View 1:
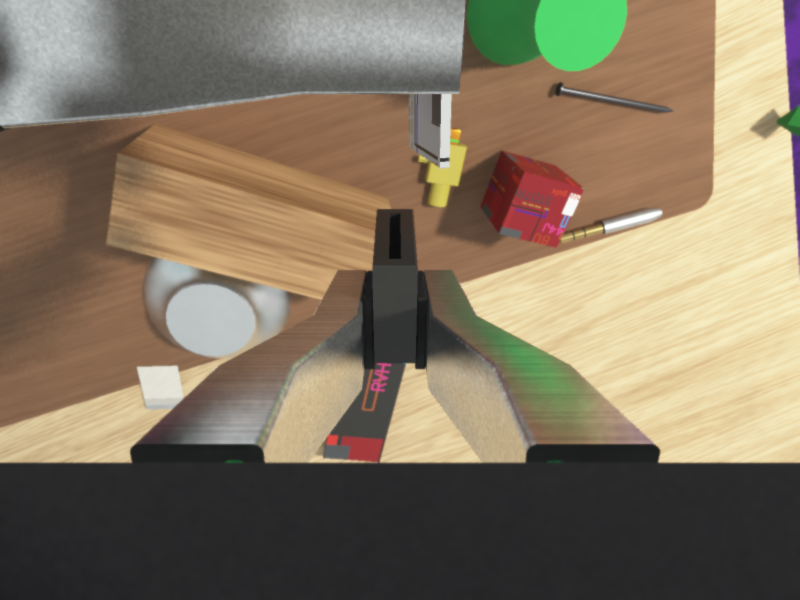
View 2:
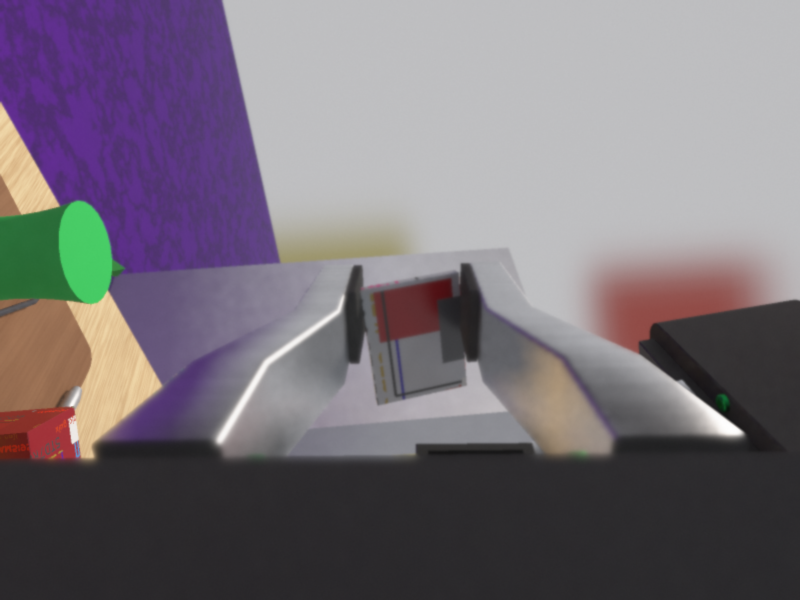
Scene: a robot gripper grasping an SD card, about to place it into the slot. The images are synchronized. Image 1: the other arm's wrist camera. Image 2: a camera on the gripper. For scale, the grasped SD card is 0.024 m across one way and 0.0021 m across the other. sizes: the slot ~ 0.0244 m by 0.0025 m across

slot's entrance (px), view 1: (395, 234)
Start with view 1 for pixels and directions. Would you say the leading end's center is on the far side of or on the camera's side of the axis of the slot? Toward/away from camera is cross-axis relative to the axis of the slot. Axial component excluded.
far side
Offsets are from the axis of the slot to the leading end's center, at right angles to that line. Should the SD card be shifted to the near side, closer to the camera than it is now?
Yes
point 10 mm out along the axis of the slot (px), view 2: (476, 420)
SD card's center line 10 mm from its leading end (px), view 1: (428, 111)
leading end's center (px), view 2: (421, 394)
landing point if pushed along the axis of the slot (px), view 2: (422, 435)
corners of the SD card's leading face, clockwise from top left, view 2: (376, 401), (464, 382), (466, 386), (377, 406)
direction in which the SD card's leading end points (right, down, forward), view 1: [0.02, 0.90, 0.44]
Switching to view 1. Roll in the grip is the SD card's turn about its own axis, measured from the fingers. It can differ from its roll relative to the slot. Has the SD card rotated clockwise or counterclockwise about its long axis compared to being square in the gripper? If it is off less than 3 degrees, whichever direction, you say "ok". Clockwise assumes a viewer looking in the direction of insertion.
counterclockwise
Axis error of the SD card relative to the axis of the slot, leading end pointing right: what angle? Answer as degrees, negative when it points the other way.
1
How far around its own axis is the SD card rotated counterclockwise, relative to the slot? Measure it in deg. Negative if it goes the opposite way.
14
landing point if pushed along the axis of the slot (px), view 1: (425, 211)
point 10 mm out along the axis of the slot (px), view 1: (395, 190)
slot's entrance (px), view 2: (475, 453)
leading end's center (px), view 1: (427, 157)
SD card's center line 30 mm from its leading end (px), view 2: (410, 287)
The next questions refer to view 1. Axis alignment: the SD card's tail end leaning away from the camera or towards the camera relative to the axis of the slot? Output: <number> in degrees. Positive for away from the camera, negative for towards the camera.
5
